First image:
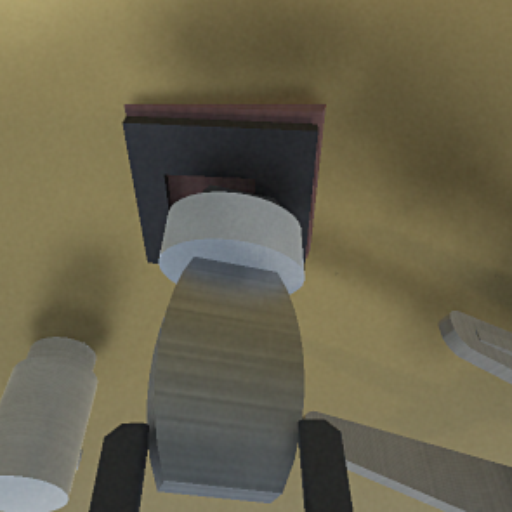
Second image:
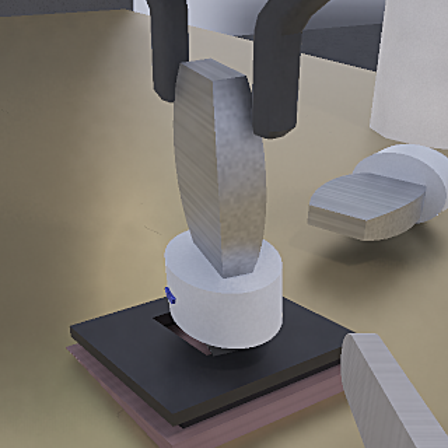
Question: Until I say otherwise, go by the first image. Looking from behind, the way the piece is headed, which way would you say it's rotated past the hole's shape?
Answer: Clockwise.
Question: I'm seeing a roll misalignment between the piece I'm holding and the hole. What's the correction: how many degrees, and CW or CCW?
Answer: 16° CCW
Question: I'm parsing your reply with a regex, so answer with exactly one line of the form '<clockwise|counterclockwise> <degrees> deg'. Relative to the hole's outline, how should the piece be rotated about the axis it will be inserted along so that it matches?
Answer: counterclockwise 16 deg
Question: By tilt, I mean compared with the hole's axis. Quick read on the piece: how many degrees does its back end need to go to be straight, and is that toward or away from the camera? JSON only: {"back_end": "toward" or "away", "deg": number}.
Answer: {"back_end": "toward", "deg": 4}
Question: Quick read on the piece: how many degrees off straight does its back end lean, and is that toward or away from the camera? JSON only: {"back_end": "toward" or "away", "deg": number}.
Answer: {"back_end": "away", "deg": 4}
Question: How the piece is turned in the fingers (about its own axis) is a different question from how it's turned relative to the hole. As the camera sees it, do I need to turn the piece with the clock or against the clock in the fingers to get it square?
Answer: against
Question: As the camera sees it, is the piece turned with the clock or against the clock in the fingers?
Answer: with
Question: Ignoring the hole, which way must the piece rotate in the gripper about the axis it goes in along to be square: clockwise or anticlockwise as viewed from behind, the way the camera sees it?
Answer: anticlockwise
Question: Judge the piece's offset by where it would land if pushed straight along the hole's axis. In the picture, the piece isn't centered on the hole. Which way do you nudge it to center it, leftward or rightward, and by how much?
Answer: Leftward, 7.0 mm
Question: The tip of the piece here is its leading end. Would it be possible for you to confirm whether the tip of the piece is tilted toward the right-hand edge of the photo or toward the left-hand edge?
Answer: It is tilted toward the left-hand edge.
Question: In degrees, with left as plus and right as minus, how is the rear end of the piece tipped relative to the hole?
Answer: -3°
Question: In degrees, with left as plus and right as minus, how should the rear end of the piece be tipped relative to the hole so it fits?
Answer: +3°
